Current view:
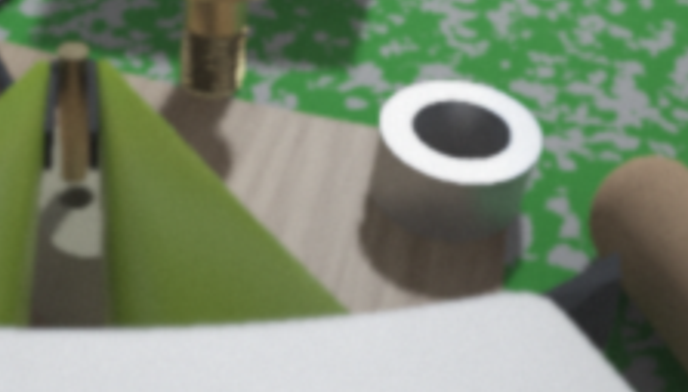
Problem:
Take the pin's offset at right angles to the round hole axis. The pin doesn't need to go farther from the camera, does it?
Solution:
No, it doesn't.
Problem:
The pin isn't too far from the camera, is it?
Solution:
Yes, it is.
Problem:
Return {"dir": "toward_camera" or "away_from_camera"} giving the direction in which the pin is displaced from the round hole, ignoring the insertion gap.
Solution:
{"dir": "away_from_camera"}
